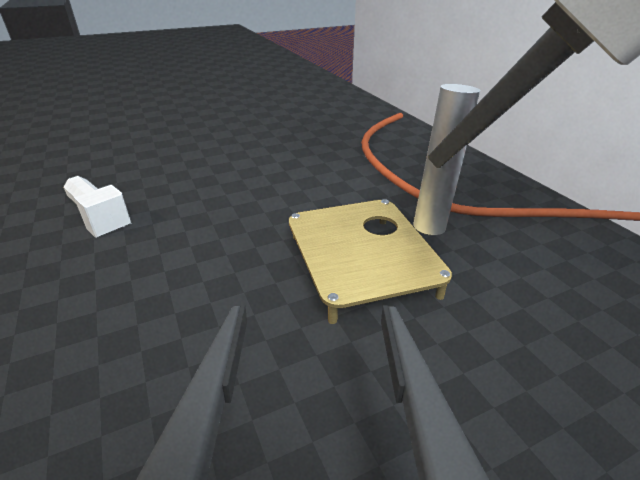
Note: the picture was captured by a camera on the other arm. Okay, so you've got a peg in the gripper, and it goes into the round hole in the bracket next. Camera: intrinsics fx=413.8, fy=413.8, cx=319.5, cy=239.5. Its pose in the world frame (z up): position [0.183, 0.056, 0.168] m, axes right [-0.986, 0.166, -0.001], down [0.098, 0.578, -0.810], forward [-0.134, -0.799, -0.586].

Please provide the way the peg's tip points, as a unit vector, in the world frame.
[0.06, 0.05, -1.00]

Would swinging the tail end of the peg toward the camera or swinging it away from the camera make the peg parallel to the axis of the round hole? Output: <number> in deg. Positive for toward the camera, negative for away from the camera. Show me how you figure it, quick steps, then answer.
If it were straight, the peg would be seen about 57° from end-on
It's seen about 62° from end-on
Its tail end leans 62 - 57 = 5° away from the camera, so its tip points toward the camera
So: 5

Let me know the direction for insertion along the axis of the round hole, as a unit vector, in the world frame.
[0.00, 0.00, -1.00]

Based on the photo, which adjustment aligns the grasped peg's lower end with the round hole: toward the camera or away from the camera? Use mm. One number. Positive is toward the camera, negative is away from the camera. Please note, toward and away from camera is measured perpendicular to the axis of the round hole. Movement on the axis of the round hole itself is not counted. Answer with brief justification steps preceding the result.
Tip at [429, 226], round hole at [380, 225]
Gap along the axis ≈ 12.0 mm
Pushed straight in, it lands at [426, 242]
Its miss has a component of 11.1 px toward the camera
Scale that way ≈ 0.88 px/mm
Offset = 11.1 / 0.88 = 12.6 mm
So: -12.6

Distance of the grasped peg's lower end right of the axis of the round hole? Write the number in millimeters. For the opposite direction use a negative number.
30.0

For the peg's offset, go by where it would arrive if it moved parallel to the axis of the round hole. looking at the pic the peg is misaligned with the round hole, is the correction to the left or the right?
to the left

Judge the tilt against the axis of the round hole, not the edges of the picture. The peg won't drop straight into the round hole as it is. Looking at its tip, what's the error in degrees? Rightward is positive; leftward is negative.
-2°

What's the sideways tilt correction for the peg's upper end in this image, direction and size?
Left, 2°

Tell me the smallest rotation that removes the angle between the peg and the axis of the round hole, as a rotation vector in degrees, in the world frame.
[-3, 4, 0]

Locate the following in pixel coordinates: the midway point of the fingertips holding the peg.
[443, 154]

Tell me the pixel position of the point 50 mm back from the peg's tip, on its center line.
[447, 146]

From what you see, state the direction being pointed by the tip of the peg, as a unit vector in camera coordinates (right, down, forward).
[-0.05, 0.84, 0.53]

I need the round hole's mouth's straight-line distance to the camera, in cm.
27.4 cm

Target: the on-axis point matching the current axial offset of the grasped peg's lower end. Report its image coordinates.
[381, 209]
